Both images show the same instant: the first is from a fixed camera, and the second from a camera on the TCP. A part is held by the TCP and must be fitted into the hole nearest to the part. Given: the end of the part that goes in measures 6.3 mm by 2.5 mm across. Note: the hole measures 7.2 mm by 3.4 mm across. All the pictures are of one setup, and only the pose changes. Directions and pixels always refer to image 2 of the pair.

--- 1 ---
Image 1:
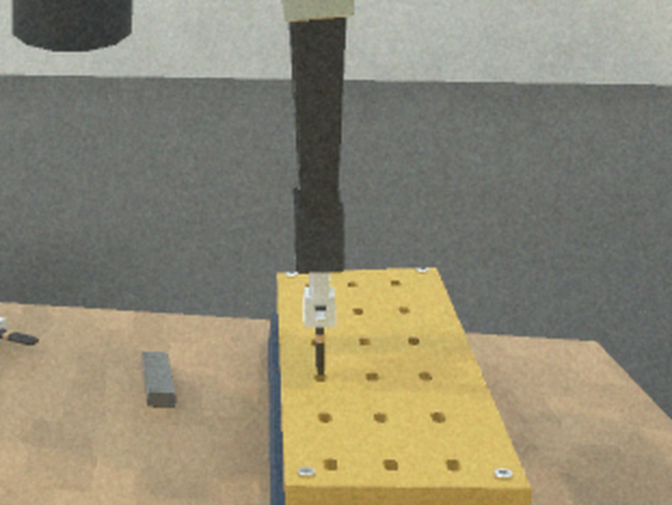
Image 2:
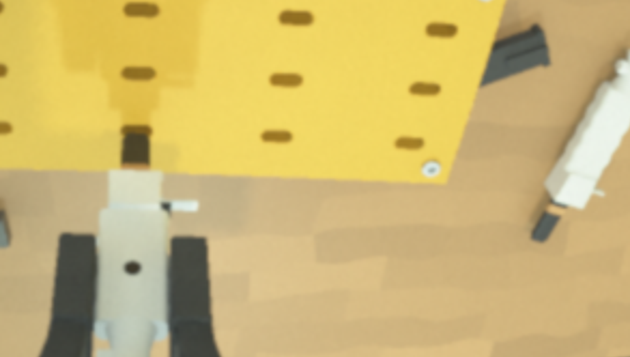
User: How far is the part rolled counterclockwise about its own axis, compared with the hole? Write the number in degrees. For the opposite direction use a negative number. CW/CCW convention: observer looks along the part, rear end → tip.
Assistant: 0
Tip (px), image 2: (136, 136)
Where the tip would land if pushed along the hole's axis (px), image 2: (136, 131)
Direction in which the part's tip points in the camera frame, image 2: [-0.06, -0.70, 0.71]
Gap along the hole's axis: 2 mm

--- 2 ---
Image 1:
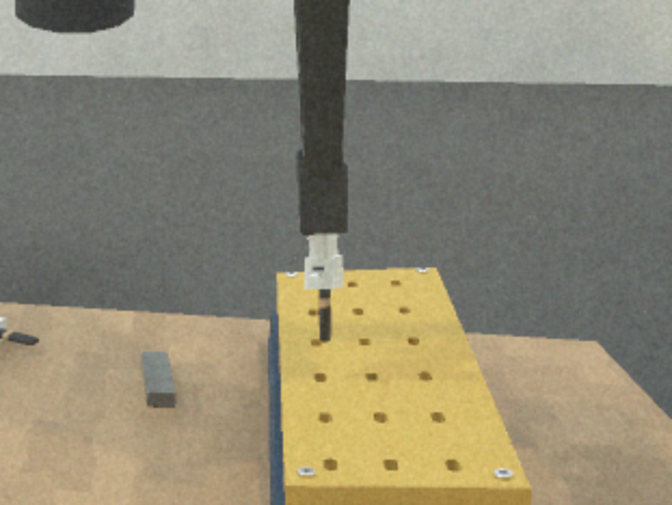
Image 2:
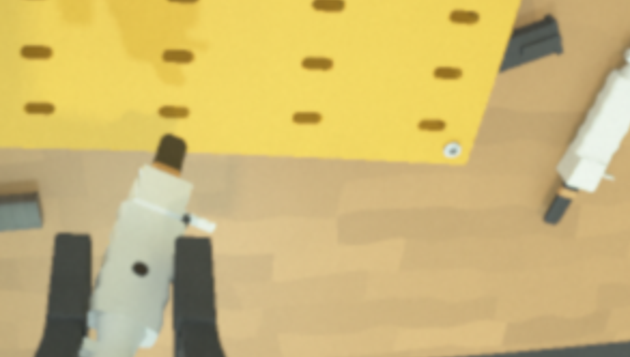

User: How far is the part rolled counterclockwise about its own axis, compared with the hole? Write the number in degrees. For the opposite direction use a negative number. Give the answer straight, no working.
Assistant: -18
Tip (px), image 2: (175, 138)
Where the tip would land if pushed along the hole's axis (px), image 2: (174, 106)
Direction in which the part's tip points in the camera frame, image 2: [0.13, -0.69, 0.71]
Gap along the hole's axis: 12 mm

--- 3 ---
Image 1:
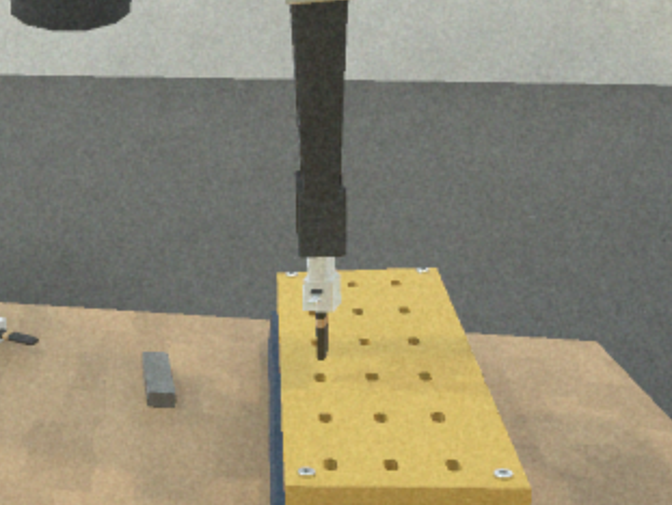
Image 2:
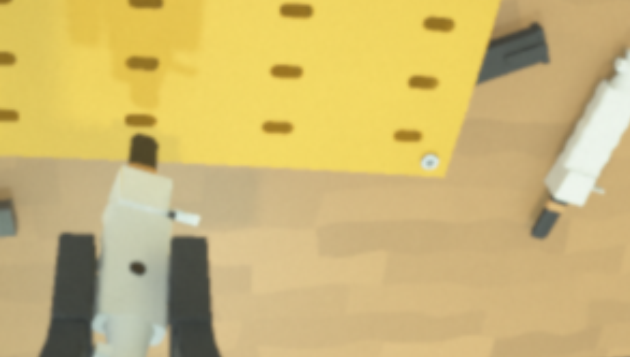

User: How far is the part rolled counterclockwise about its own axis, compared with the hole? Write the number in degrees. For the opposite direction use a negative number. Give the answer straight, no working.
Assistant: -16
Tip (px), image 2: (144, 138)
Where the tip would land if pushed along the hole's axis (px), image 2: (146, 119)
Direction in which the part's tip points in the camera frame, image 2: [-0.02, -0.70, 0.72]
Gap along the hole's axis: 7 mm
